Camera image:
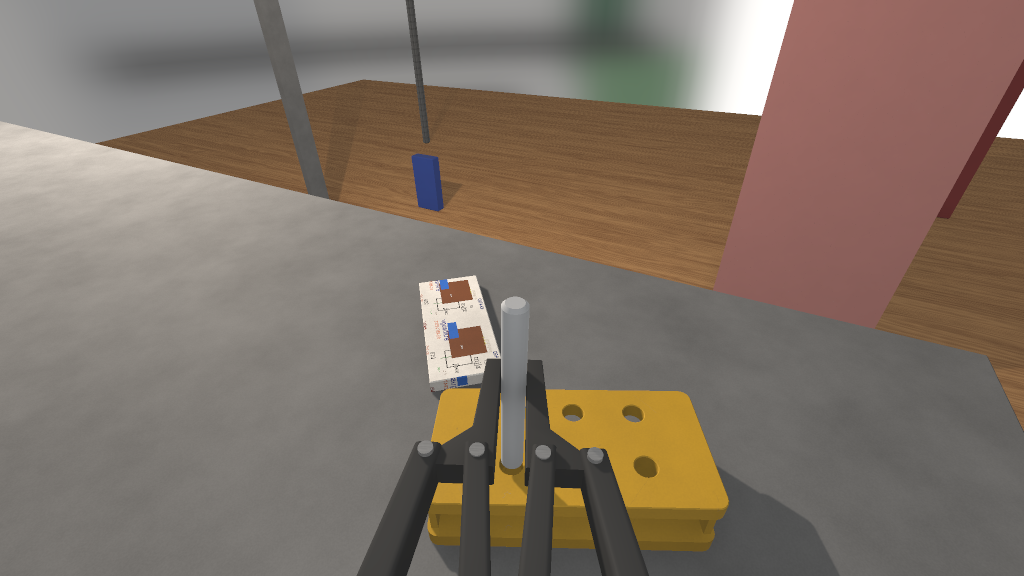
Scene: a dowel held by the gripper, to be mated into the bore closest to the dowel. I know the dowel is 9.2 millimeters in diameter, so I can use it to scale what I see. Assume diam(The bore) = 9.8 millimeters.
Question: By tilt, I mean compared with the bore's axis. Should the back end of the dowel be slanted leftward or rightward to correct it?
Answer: It should be slanted leftward.
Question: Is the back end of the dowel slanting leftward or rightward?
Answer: It slants rightward.
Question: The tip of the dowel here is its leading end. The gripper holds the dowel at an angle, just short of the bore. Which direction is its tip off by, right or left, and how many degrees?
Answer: Left, 1.7 degrees
